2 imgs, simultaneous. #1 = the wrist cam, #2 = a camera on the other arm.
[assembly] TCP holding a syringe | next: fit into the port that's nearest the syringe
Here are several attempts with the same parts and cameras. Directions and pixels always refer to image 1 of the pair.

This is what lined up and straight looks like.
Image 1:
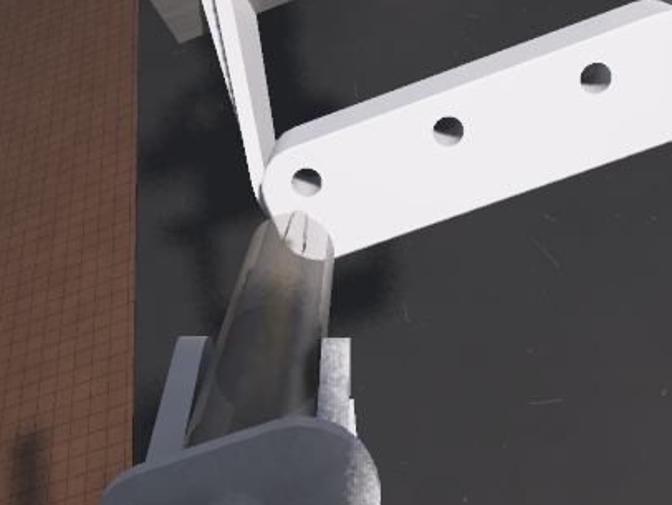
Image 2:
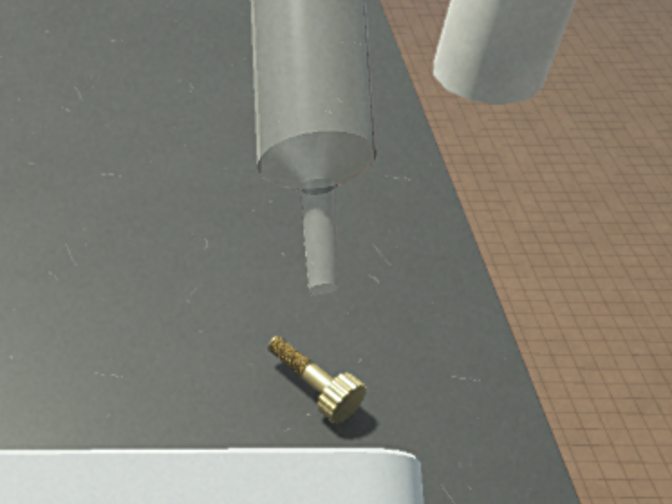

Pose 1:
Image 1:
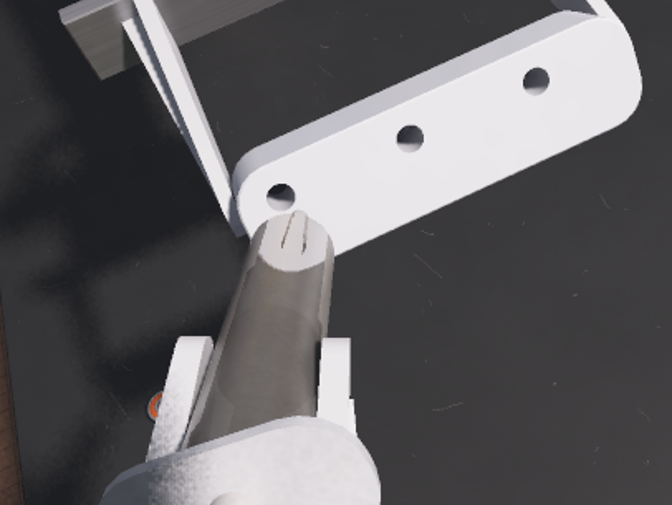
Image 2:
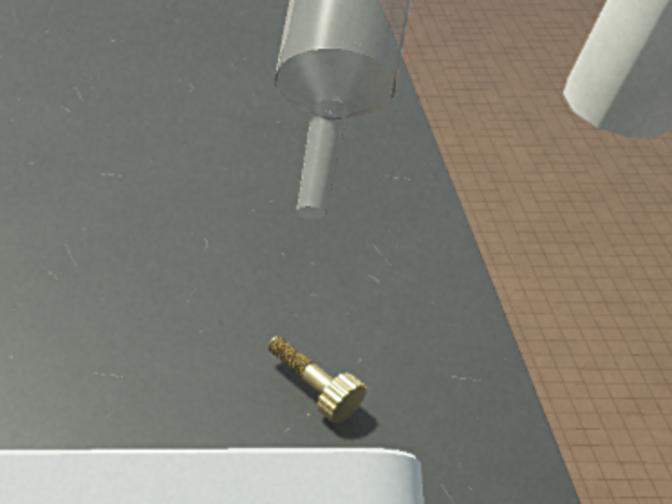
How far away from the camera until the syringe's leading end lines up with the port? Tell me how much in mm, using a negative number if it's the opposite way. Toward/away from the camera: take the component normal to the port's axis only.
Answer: 3.7

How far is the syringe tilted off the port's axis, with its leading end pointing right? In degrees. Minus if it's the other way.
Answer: 12

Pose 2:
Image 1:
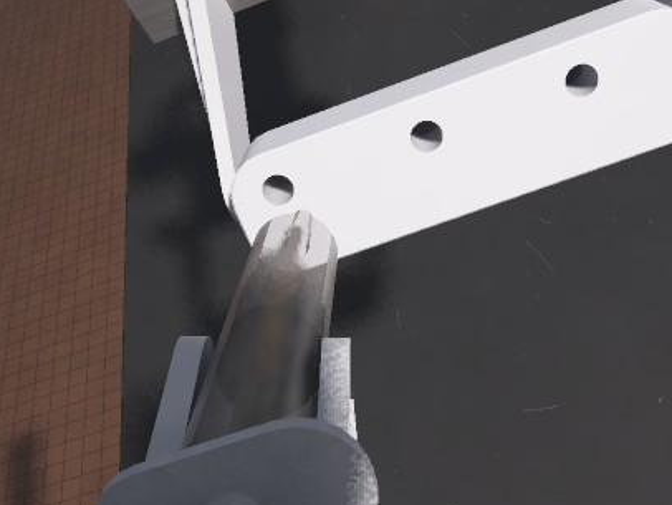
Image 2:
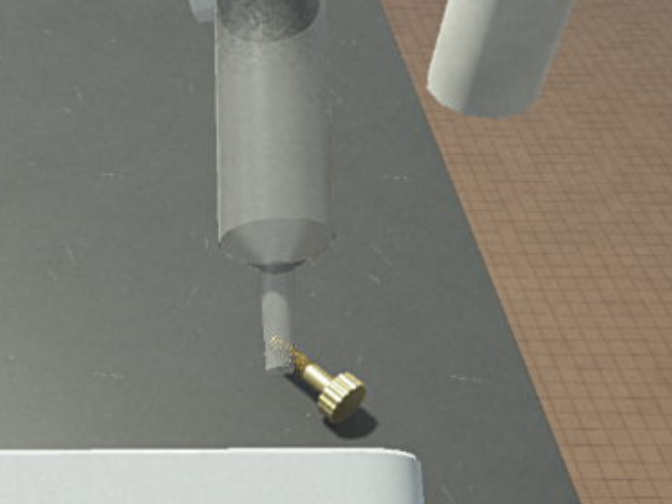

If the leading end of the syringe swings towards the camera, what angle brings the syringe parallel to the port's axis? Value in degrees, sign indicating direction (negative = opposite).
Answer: 0

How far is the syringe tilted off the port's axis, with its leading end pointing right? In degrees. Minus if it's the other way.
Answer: 1

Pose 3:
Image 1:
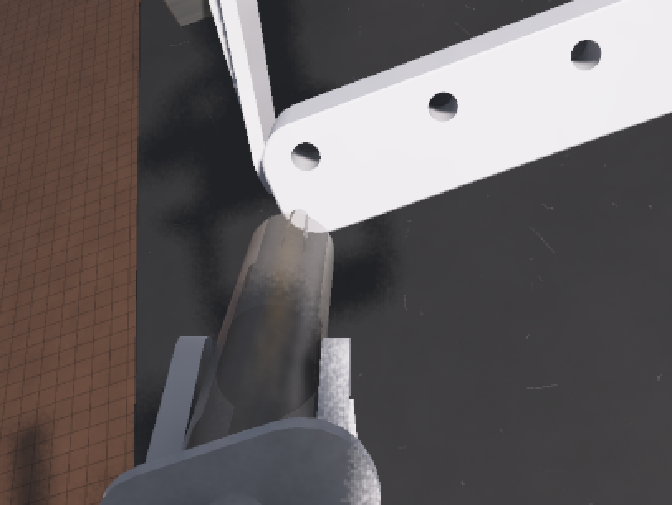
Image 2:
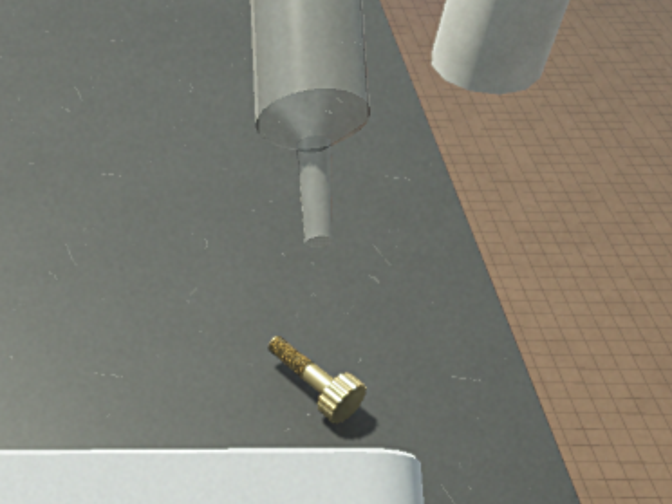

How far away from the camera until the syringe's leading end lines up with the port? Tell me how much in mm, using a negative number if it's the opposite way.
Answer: -2.5

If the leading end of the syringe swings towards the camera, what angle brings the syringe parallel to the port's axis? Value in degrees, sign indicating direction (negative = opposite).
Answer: 0

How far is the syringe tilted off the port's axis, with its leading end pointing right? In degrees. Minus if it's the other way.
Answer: 0

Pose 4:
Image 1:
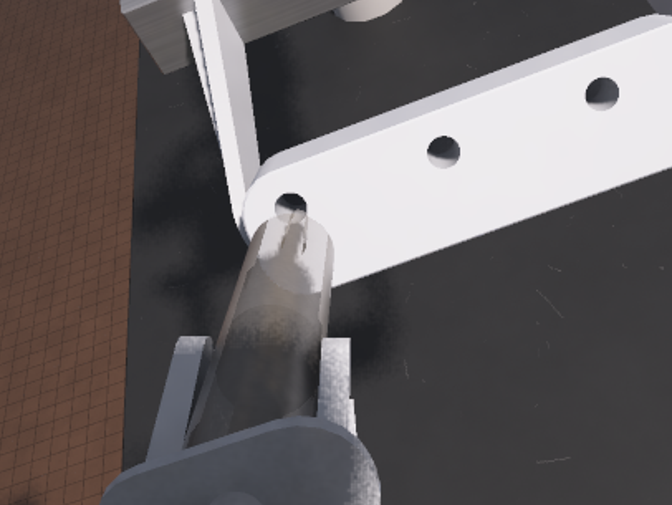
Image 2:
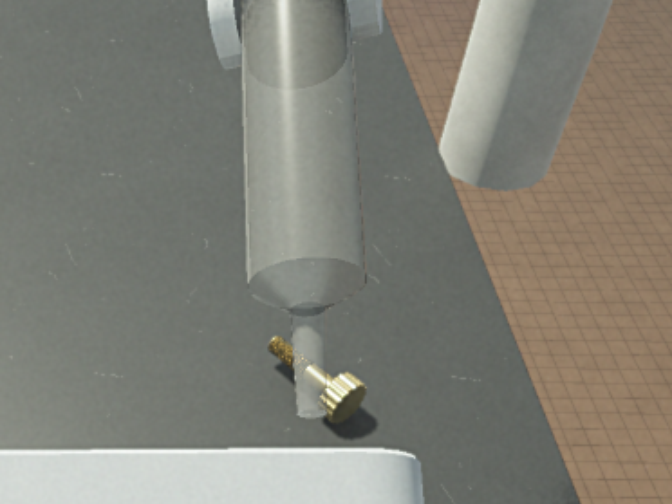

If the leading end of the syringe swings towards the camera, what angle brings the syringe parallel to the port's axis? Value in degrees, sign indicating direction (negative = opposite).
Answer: -4

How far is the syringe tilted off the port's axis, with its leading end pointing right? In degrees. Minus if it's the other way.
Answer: -1
